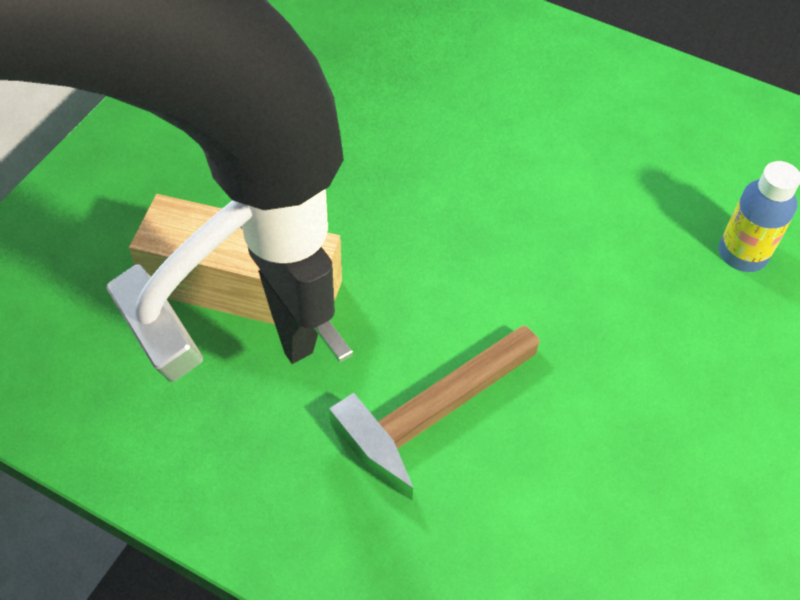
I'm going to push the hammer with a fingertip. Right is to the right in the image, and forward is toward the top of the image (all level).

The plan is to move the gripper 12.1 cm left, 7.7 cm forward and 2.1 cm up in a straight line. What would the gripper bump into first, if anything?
Nothing
